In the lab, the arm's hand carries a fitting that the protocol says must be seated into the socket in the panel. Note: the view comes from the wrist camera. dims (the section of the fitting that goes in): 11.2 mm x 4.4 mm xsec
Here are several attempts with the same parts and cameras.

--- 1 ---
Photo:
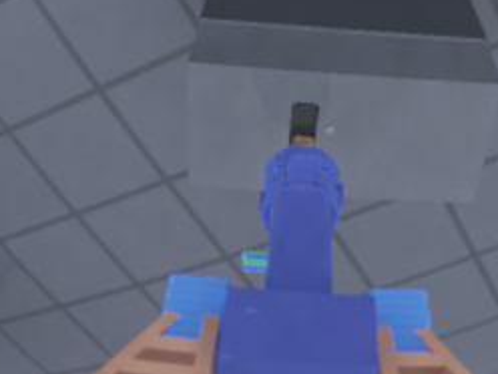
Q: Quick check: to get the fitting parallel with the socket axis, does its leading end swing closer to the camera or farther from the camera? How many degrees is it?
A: 0°
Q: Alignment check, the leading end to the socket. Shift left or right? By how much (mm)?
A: 0.0 mm
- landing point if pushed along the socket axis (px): [303, 126]

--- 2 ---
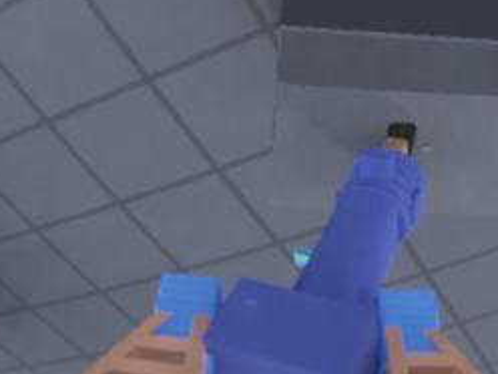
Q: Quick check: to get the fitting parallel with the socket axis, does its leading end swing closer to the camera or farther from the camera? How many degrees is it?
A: closer, 6°
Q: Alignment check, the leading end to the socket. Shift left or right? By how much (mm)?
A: right, 0.5 mm
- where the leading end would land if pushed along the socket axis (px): [396, 152]

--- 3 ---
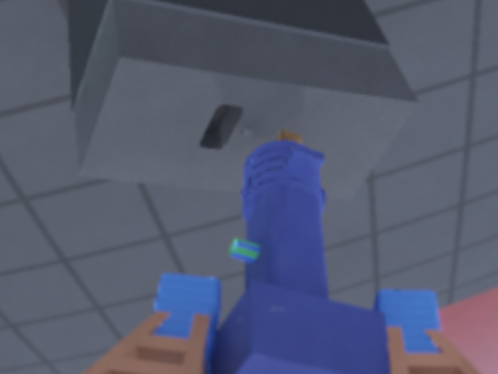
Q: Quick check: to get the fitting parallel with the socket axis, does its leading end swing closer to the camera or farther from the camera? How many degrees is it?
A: closer, 12°
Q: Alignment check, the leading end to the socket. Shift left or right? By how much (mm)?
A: left, 9.9 mm
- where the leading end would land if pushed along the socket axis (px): [273, 129]

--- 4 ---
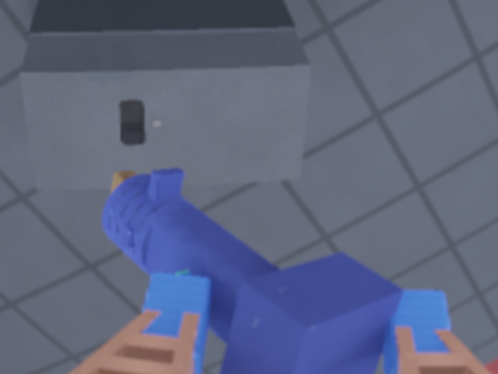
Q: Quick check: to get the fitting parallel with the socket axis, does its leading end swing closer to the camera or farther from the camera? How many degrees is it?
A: closer, 7°
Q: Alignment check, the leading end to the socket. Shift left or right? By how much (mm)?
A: right, 2.8 mm
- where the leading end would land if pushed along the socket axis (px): [120, 113]
